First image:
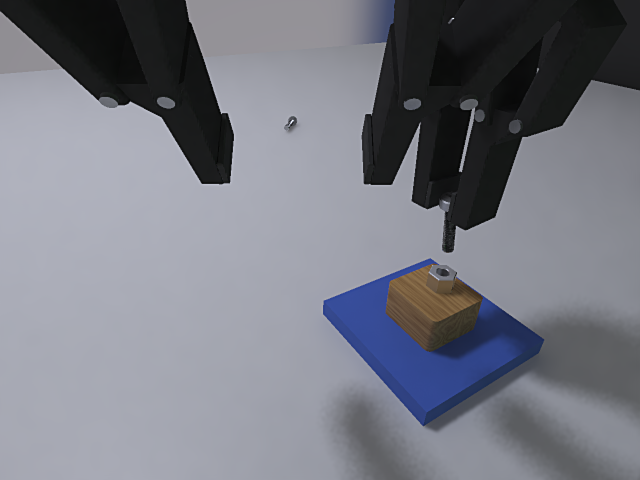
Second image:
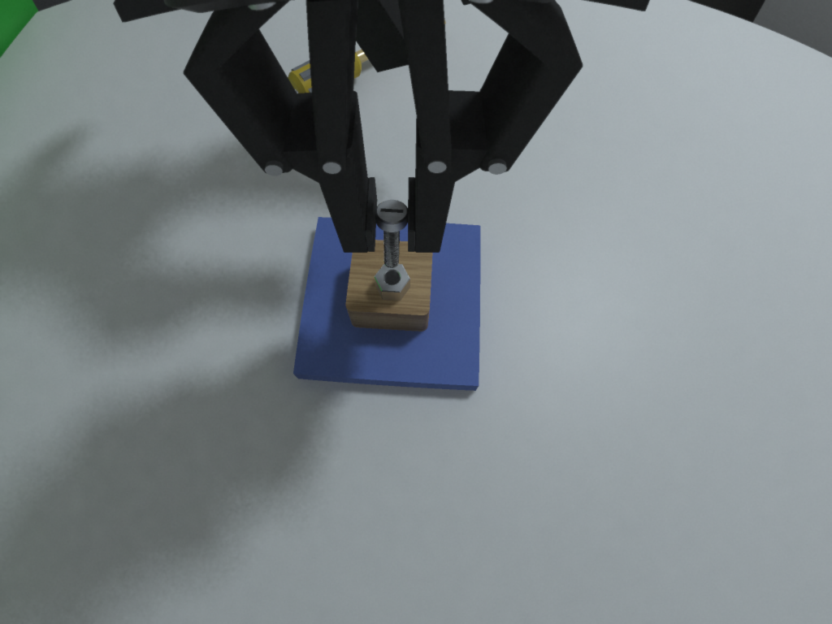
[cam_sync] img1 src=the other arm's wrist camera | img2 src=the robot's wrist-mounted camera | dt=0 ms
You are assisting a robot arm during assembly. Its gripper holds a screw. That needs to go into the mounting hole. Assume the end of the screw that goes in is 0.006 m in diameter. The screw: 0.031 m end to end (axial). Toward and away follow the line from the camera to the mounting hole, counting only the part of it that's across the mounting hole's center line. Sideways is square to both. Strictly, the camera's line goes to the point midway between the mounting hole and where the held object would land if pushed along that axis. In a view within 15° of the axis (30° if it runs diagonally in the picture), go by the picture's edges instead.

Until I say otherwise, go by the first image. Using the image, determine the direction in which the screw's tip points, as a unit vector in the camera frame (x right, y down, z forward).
[0.11, 0.81, 0.58]

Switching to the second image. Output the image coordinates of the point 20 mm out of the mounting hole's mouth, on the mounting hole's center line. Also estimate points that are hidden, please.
[390, 254]

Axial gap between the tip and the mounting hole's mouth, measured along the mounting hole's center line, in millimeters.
14 mm

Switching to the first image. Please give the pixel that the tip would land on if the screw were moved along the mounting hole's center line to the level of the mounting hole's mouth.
[442, 271]

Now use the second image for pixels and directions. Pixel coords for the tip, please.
[391, 262]

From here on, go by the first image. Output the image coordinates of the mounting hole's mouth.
[443, 272]

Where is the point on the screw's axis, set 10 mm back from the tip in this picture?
[449, 233]

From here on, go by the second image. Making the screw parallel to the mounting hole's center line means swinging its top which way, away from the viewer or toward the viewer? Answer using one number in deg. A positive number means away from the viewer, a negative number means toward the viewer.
-7

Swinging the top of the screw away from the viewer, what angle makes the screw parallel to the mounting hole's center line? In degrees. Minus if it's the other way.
-7

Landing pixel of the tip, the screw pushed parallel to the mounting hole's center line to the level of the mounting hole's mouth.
[392, 277]

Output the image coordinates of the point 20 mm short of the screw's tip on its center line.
[391, 230]

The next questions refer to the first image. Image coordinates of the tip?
[447, 249]

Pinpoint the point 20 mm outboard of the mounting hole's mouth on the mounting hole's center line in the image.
[450, 240]

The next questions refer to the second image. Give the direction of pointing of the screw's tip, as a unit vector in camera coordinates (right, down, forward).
[-0.05, 0.48, 0.87]

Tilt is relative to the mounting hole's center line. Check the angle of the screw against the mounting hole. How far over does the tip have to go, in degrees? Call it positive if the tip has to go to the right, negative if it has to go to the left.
+3°

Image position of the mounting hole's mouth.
[392, 277]
